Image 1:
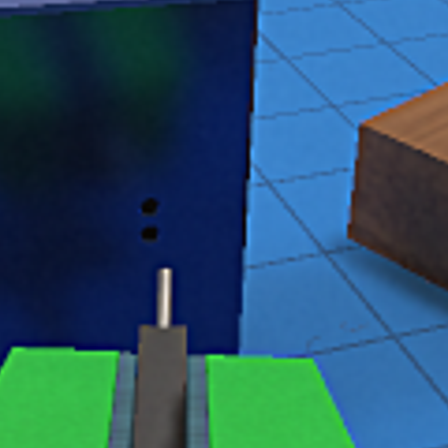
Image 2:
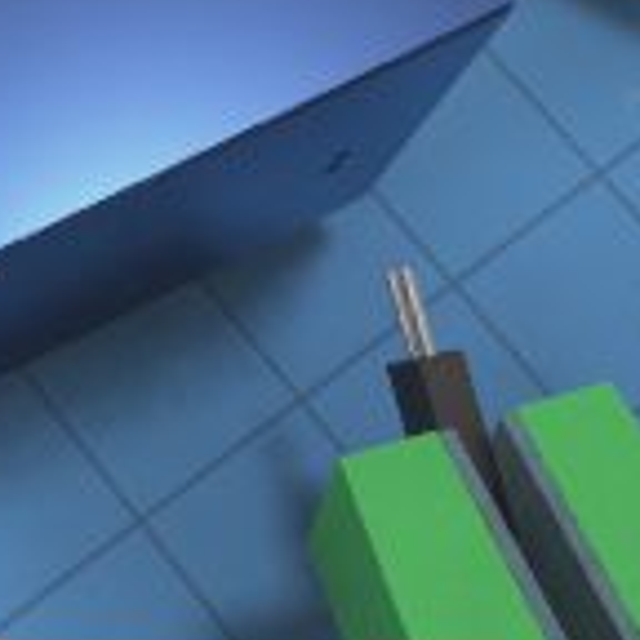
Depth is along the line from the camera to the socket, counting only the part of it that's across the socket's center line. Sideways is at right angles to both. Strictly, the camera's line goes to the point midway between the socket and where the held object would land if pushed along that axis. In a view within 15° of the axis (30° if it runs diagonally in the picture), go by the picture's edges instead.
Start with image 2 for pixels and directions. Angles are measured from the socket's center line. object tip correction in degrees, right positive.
-16.0
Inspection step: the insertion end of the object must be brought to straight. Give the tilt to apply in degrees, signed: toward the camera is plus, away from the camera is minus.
-9.0°
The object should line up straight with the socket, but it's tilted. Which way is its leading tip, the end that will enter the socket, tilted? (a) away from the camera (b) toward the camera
b
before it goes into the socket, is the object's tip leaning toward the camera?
yes
